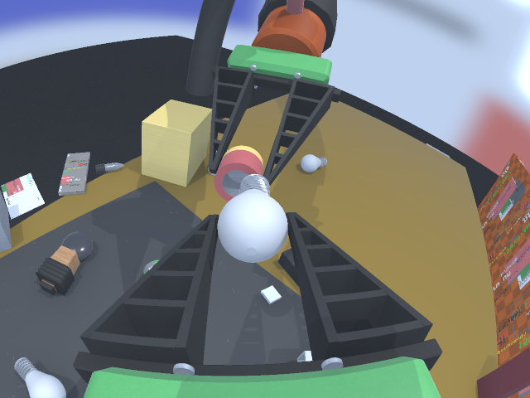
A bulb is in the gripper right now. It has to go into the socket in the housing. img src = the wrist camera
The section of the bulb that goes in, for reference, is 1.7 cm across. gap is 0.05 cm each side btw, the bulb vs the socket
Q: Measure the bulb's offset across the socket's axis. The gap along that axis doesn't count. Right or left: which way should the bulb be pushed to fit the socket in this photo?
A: It should be pushed to the left.
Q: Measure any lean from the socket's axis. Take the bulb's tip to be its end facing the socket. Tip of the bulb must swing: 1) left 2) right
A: 2
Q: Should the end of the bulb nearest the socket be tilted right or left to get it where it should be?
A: right
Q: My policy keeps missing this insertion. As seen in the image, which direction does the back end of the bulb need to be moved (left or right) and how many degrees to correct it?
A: Left, 3 degrees
